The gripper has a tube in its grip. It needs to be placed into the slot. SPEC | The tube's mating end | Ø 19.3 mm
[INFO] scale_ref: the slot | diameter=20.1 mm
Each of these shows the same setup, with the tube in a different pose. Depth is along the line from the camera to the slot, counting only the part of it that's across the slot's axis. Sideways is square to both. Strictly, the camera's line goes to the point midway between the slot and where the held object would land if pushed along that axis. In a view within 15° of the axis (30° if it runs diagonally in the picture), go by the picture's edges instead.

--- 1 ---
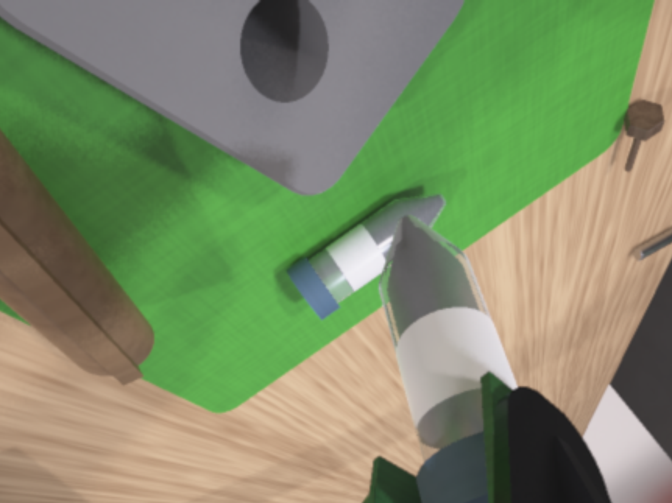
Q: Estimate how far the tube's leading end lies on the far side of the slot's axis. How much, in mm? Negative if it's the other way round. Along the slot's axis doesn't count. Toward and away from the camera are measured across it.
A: 12
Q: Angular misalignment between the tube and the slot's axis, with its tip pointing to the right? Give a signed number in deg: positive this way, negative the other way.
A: 13
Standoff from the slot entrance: 43 mm

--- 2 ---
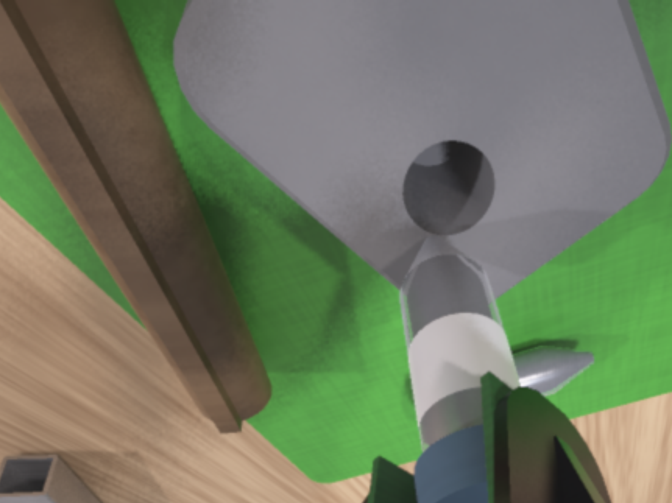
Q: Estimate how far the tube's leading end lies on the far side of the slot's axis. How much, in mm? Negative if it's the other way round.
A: 9
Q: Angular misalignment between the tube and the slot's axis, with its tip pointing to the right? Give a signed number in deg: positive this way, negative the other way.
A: 0
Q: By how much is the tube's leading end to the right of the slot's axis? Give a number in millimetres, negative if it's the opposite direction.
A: -6
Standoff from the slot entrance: 3 mm

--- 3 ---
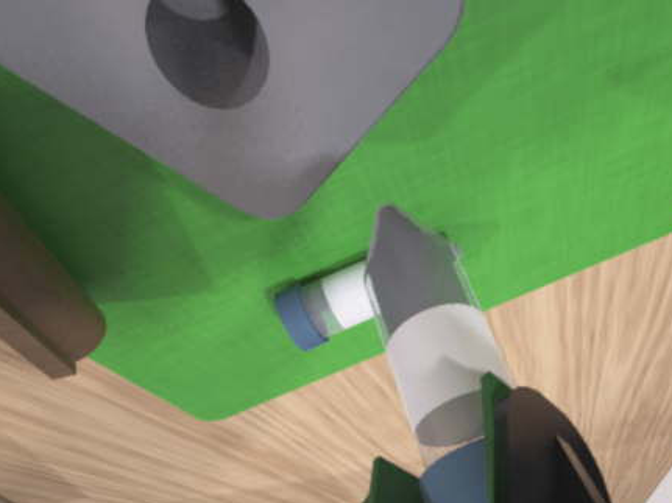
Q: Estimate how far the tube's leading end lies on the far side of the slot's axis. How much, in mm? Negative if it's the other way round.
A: 22
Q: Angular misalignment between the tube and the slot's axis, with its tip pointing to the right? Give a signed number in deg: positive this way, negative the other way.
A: 0
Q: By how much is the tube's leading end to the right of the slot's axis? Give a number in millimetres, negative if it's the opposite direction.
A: 23
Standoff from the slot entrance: 23 mm

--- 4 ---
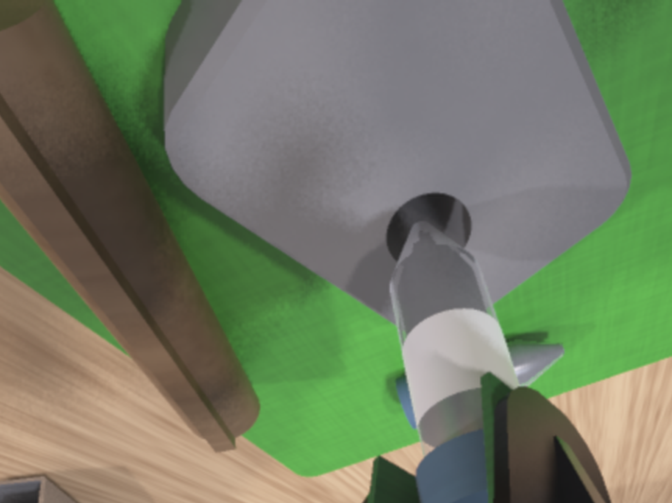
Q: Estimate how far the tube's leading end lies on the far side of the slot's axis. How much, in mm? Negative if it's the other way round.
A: -3
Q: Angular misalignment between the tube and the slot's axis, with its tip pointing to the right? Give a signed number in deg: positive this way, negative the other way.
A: 2
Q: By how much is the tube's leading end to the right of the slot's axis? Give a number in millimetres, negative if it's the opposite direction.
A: -1
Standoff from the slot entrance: 1 mm

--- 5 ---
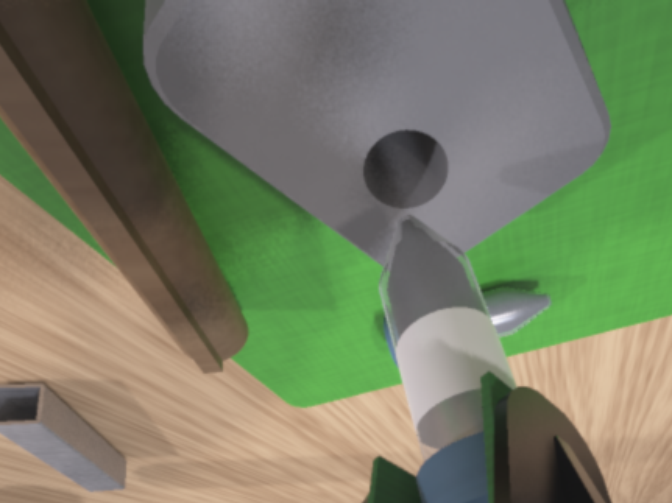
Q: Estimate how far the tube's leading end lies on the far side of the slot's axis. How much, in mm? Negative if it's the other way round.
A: -2
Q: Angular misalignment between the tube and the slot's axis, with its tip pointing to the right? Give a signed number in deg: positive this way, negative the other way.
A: -5
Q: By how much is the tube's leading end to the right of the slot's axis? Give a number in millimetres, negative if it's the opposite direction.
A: -2
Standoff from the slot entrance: 18 mm

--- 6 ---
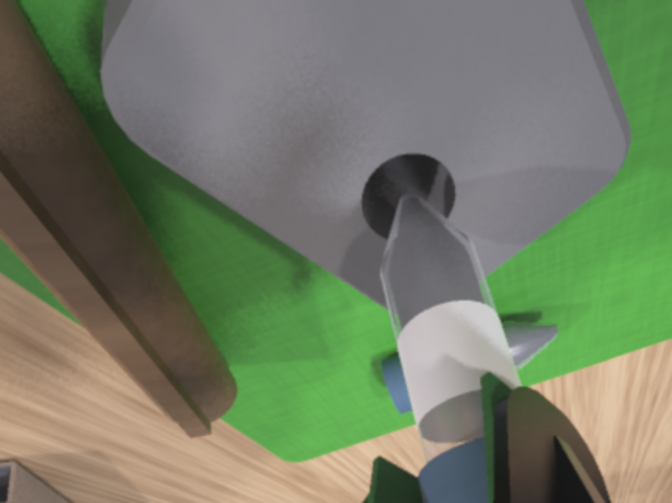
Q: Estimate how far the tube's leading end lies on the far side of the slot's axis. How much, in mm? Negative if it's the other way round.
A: 0
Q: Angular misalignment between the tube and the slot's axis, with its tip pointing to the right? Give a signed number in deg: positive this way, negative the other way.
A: 1
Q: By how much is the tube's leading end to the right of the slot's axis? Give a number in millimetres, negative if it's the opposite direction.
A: 0
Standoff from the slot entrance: 0 mm
